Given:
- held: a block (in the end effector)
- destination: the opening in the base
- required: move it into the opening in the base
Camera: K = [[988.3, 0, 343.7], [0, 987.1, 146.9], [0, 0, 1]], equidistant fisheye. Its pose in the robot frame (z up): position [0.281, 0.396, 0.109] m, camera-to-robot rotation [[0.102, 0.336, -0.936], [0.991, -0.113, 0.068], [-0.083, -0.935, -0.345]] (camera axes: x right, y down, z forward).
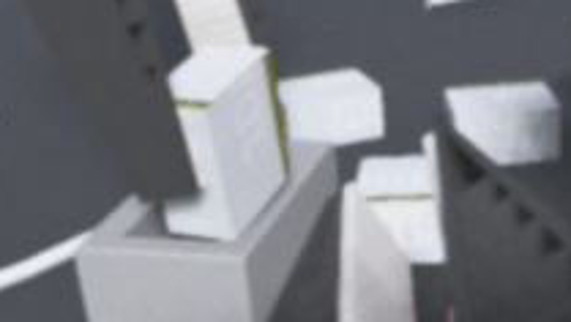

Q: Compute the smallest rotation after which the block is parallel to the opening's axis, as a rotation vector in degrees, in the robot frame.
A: [-4, -8, 0]
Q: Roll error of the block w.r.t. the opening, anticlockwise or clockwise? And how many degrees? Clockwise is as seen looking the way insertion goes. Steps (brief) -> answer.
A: Across its bottom, its midline runs from (201, 197) to (264, 205)
Matched to the opening, that would run from (199, 200) to (266, 202)
So it's rolled about 9° clockwise
Answer: Clockwise, 9 degrees
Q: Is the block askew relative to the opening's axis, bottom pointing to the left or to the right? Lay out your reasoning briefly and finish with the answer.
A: Bottom at (232, 201)
30 mm back along its center line: (206, 81)
If it were straight, that would be at (215, 73)
The difference has a component of 10.3 px to the left
At about 4.69 px/mm, that's 10.3 / 4.69 = 2.2 mm
Its top leans asin(2.2 / 30) = 4° that way, so its bottom points to the right
Answer: Right
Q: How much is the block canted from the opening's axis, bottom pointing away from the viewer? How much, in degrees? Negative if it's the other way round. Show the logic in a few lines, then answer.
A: If it were straight, the block would be seen about 67° from end-on
It's seen about 59° from end-on
Its top leans 67 - 59 = 8° toward the viewer, so its bottom points away from the viewer
Answer: 8
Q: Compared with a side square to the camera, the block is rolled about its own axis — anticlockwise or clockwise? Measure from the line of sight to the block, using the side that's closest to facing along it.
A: Clockwise
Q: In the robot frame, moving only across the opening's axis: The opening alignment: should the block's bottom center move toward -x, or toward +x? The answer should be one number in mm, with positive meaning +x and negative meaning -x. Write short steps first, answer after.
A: Move to the right ≈ -7.8 mm, along [-0.07, 1.00, 0.00]
Move away from the viewer ≈ 7.8 mm, along [-1.00, -0.07, 0.00]
x: -7.8 × -0.07 + 7.8 × -1.0 = -7.3 mm
Answer: -7.3
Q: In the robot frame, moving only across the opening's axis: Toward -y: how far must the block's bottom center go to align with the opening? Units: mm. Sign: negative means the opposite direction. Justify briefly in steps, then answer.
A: Move to the right ≈ -7.8 mm, along [-0.07, 1.00, 0.00]
Move away from the viewer ≈ 7.8 mm, along [-1.00, -0.07, 0.00]
y: -7.8 × 1.0 + 7.8 × -0.07 = -8.3 mm
Answer: 8.3
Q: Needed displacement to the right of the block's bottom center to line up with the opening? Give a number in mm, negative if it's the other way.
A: -7.8
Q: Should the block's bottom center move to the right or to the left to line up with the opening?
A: Left
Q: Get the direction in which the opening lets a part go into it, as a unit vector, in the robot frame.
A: [0.00, 0.00, -1.00]
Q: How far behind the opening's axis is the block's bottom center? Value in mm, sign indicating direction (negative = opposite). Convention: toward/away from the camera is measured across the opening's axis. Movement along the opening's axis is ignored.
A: -7.8
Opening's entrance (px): (198, 206)
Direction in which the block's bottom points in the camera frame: [0.13, 0.87, 0.48]
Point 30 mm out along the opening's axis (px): (181, 83)
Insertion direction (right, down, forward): [0.08, 0.94, 0.34]
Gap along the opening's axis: 3.4 mm
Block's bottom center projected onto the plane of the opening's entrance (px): (234, 214)
